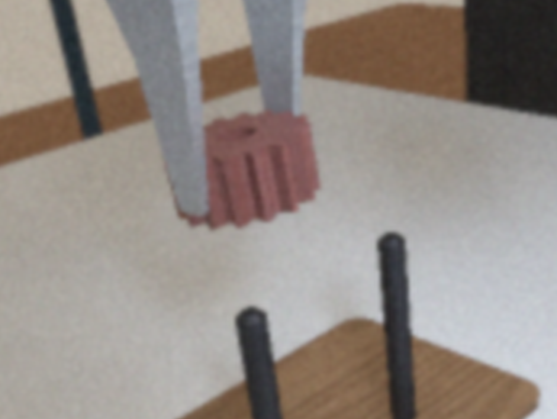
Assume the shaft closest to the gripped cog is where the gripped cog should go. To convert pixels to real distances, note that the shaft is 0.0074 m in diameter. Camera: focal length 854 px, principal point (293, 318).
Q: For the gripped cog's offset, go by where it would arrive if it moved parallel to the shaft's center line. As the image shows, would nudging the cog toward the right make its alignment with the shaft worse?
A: Yes
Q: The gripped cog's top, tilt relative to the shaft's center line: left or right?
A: left
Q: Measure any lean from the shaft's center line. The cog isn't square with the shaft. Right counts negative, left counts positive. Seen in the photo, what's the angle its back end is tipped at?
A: 3°
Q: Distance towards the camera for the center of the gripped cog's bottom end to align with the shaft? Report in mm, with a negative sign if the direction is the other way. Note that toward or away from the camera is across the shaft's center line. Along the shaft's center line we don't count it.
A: 2.1
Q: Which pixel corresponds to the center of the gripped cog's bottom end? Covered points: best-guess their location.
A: (248, 198)
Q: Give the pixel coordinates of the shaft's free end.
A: (249, 311)
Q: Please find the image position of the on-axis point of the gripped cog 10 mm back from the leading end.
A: (239, 153)
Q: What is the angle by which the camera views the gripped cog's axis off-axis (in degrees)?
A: 70
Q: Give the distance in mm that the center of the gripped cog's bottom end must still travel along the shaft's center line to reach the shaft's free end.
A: 25.3 mm
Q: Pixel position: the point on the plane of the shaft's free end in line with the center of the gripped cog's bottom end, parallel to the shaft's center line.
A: (265, 304)
